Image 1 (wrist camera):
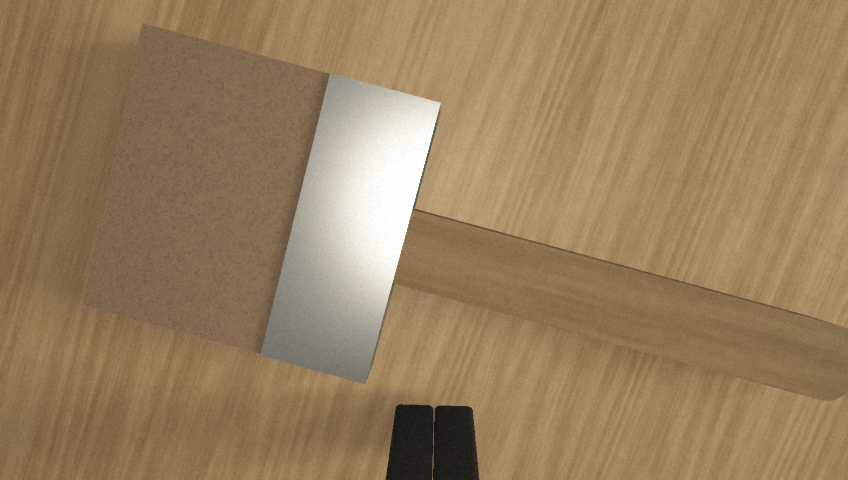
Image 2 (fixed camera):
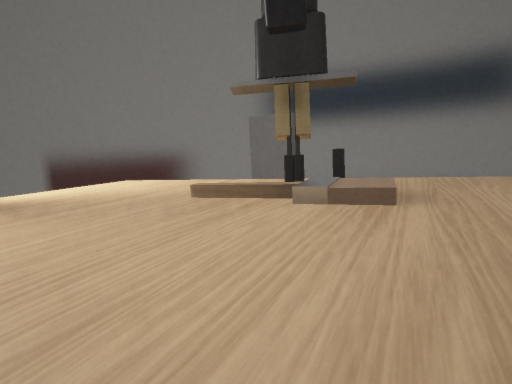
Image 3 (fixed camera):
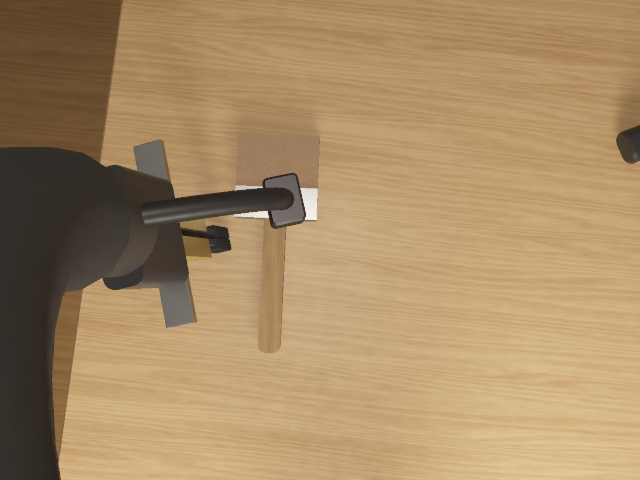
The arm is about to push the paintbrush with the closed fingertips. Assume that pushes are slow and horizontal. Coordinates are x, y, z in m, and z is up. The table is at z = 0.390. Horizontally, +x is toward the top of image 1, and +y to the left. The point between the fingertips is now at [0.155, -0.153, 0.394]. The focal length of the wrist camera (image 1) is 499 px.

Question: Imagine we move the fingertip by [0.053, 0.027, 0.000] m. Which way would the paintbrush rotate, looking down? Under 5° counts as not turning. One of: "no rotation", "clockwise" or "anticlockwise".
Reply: clockwise

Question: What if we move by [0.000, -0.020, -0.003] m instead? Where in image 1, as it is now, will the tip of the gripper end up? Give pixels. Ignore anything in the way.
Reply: [510, 424]
